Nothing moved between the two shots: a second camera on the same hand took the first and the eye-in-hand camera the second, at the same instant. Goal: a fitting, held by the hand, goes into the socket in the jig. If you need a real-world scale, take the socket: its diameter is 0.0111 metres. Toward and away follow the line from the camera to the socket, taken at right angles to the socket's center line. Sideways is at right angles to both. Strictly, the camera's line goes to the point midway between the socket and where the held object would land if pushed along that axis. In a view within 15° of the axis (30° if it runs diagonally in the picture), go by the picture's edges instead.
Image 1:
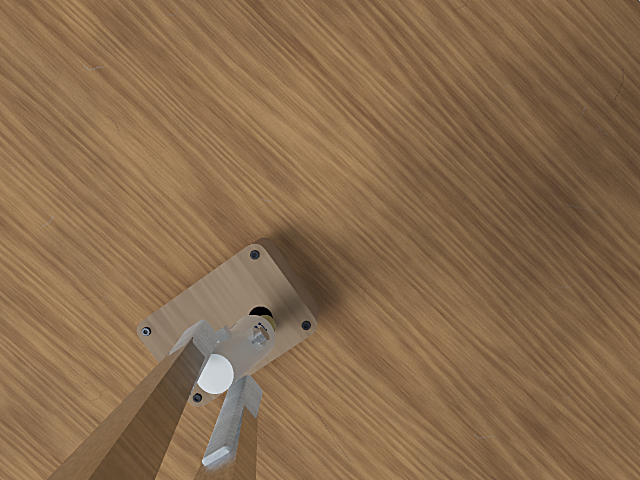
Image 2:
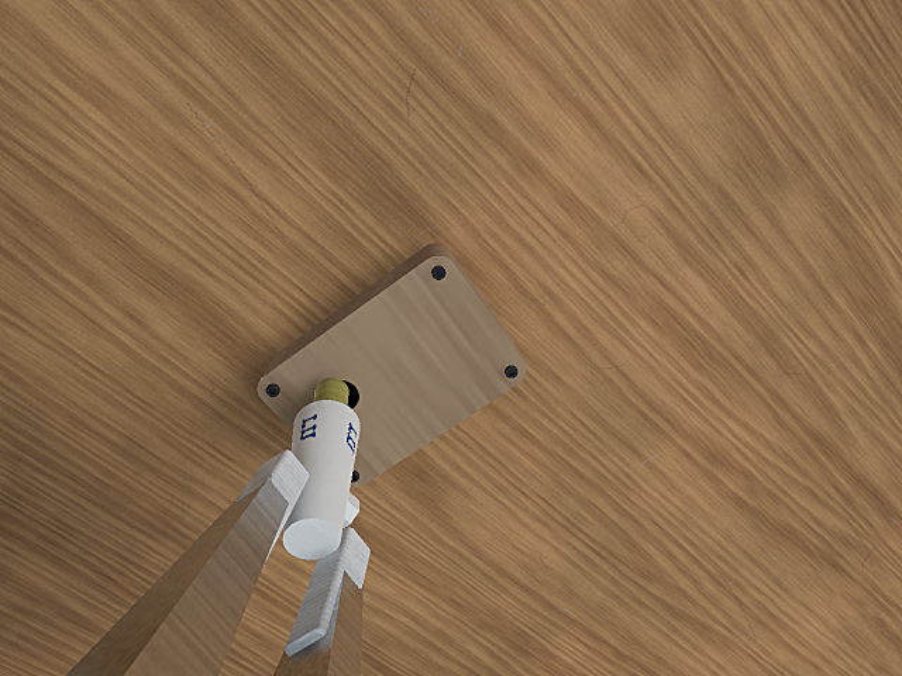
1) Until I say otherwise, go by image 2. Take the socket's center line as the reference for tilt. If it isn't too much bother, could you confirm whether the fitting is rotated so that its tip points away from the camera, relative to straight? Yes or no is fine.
No

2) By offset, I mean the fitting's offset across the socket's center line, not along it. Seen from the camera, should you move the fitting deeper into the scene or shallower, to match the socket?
Deeper

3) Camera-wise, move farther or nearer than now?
Farther

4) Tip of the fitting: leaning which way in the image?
Left

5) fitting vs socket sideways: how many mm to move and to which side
4 mm, right

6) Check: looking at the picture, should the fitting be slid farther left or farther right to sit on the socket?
Farther right
